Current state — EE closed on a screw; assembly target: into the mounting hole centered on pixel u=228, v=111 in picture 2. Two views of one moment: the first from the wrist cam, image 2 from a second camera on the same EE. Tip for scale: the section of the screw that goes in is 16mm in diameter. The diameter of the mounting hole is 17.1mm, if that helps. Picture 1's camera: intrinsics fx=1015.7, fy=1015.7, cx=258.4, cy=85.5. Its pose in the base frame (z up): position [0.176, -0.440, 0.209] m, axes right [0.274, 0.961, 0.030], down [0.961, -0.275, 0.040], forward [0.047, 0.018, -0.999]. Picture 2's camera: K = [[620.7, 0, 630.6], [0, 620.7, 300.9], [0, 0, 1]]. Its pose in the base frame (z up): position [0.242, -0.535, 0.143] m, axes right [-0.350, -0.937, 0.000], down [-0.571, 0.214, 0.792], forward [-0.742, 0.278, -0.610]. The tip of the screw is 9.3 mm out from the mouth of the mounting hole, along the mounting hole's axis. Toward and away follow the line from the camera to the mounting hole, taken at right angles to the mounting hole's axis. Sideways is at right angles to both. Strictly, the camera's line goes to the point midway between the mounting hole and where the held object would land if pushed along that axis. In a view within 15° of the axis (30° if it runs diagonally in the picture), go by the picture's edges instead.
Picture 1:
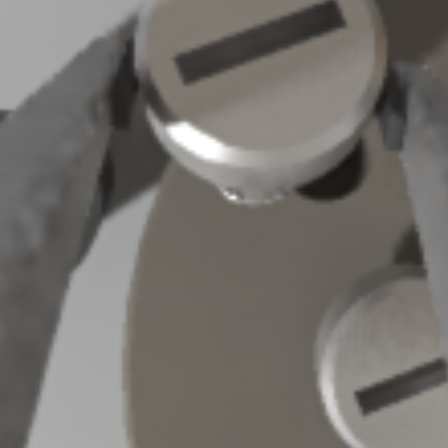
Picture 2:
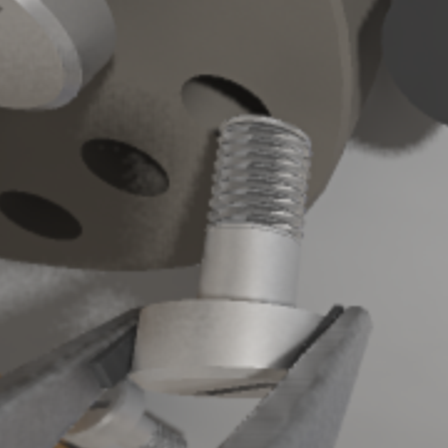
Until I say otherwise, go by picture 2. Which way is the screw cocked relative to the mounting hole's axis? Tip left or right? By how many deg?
left, 18 degrees
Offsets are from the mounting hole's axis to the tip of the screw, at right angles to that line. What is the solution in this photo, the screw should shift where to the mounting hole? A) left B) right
A
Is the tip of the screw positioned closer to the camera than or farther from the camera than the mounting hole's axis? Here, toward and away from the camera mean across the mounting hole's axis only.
closer
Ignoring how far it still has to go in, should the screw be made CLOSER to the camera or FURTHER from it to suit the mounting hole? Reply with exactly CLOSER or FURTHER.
FURTHER
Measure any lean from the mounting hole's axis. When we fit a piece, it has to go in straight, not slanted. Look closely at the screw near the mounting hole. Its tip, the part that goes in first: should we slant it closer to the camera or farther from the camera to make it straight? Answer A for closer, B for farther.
B
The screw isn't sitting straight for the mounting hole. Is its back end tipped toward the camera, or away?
Away
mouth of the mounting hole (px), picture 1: [324, 153]
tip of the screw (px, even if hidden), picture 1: [255, 160]
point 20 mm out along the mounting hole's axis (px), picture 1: [336, 166]
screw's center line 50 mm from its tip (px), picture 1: [260, 41]
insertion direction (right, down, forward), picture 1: [-0.03, -0.04, 1.00]
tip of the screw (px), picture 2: [268, 135]
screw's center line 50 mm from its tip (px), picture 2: [237, 388]
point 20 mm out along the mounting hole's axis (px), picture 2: [186, 175]
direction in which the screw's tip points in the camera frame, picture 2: [-0.04, -0.97, 0.26]
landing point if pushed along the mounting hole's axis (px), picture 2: [284, 106]
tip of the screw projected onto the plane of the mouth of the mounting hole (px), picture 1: [254, 154]
